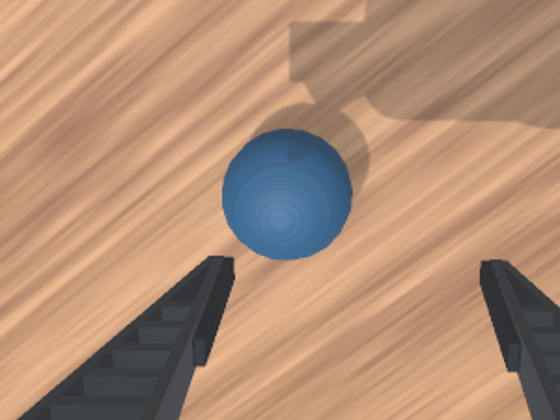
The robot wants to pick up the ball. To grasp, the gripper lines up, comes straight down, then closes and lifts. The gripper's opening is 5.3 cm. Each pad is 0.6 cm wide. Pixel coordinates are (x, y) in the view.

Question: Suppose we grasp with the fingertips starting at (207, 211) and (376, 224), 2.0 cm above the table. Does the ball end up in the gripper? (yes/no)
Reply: yes
